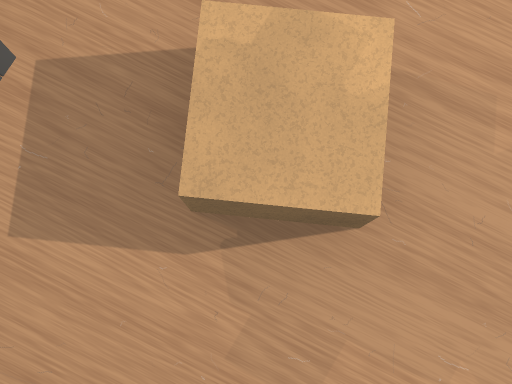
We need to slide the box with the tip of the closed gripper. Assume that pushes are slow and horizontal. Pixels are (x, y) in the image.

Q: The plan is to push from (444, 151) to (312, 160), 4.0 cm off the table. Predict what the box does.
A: It slides, and turns clockwise by about 30° (seen from above).
